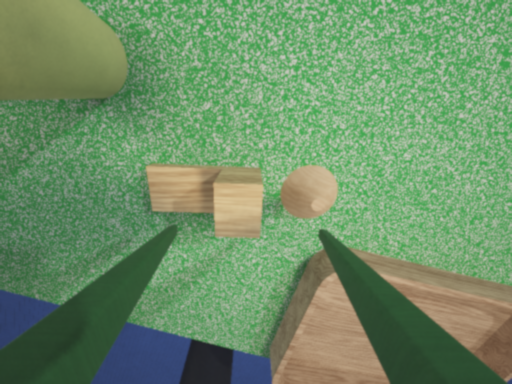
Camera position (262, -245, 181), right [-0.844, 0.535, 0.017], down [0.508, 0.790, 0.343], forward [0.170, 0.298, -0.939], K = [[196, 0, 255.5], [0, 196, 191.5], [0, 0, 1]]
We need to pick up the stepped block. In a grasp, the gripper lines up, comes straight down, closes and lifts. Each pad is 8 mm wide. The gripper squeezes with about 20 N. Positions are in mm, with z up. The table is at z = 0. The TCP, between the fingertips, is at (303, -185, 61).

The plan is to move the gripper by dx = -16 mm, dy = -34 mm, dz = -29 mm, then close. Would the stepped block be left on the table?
Yes.

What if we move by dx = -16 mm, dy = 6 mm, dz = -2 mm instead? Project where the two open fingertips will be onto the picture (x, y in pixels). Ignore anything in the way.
(201, 223) and (341, 227)

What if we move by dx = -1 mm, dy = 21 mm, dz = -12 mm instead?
(202, 239) and (326, 243)

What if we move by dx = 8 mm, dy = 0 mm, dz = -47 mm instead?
(189, 207) and (295, 210)

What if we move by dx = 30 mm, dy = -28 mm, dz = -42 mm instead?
(147, 197) and (259, 200)
